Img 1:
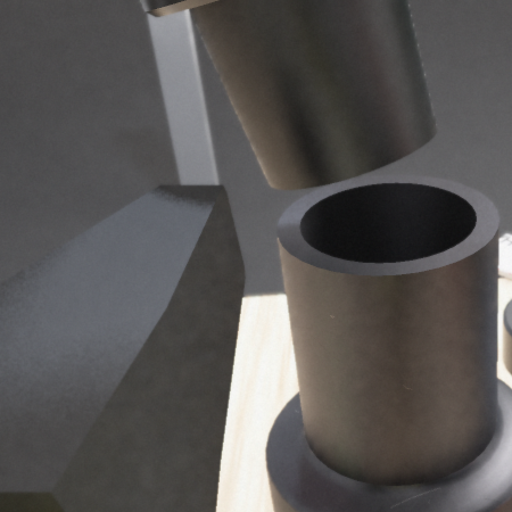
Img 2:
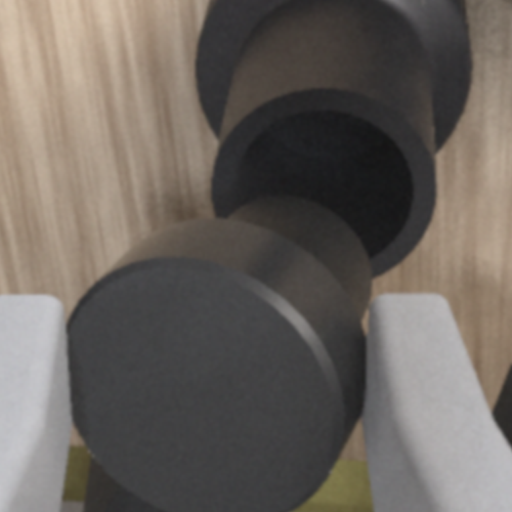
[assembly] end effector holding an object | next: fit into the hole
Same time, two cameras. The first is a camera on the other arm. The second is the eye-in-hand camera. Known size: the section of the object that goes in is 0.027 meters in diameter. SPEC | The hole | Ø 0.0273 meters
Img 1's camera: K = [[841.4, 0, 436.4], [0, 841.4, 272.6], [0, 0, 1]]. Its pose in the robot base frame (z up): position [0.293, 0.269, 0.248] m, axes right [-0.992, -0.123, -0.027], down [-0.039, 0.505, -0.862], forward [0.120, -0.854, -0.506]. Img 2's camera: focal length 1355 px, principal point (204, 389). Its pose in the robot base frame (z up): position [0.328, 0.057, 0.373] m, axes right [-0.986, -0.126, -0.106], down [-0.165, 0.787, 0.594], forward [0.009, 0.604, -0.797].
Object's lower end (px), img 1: (353, 153)
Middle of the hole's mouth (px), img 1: (388, 219)
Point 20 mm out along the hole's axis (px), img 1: (380, 93)
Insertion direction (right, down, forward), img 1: [0.03, 0.86, 0.51]
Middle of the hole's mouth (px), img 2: (322, 193)
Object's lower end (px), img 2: (290, 275)
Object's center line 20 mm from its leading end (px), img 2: (245, 334)
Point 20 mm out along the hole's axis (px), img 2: (317, 262)
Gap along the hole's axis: 14 mm
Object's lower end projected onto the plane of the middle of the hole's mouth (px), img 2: (295, 228)
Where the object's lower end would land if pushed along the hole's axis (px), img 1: (360, 239)
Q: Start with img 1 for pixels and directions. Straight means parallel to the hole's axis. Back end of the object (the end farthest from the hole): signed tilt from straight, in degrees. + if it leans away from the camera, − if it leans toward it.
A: 8°
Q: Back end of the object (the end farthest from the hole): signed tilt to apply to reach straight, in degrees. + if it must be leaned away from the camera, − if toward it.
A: -8°
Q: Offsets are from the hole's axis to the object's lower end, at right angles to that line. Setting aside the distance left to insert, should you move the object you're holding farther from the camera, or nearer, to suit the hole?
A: Farther
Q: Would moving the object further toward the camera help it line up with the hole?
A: No
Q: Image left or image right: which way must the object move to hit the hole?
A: Image right
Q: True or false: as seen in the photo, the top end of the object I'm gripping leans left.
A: True
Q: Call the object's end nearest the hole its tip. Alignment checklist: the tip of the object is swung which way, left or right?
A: right
